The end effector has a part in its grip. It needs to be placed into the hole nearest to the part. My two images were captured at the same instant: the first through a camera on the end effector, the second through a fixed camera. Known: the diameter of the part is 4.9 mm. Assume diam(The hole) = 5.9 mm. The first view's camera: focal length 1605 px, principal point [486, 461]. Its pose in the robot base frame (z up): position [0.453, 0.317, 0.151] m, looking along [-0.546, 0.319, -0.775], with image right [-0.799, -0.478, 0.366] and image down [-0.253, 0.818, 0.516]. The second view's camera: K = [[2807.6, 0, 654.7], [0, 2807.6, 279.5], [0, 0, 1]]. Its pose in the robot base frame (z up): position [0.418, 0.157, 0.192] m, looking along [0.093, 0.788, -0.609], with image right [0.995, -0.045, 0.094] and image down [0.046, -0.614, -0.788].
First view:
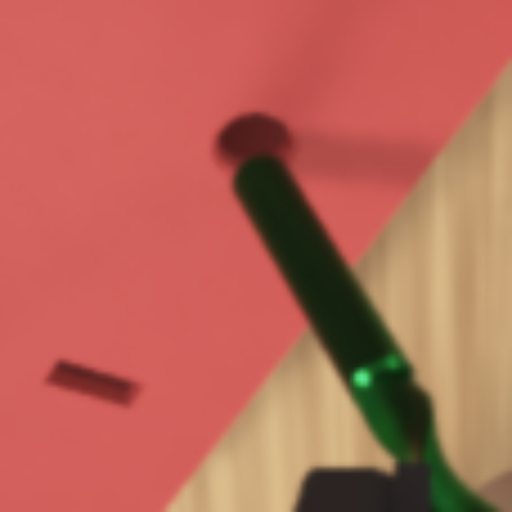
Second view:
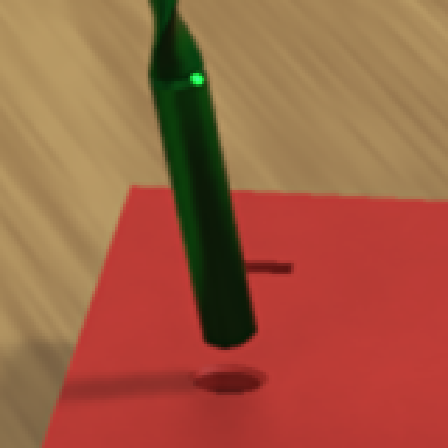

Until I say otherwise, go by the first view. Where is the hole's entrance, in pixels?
[255, 147]
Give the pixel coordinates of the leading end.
[258, 176]
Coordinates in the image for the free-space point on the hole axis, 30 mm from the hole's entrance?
[301, 422]
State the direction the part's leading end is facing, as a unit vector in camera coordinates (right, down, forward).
[-0.43, -0.68, 0.60]
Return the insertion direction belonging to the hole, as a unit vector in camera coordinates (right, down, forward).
[-0.20, -0.75, 0.64]
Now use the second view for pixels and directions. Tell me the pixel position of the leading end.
[231, 338]
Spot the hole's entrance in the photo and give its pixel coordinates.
[228, 378]
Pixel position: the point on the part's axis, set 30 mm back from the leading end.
[167, 22]
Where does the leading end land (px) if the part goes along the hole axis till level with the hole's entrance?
[229, 378]
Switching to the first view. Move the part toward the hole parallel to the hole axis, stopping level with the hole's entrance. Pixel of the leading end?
[253, 146]
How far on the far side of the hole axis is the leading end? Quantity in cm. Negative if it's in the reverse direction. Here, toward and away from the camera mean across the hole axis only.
0.0
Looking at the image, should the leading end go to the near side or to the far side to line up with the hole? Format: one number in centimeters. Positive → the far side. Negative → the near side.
0.0
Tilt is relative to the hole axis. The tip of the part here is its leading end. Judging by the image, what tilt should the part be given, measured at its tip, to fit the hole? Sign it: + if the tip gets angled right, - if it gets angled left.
14°
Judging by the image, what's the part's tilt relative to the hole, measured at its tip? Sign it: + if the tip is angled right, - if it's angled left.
-14°
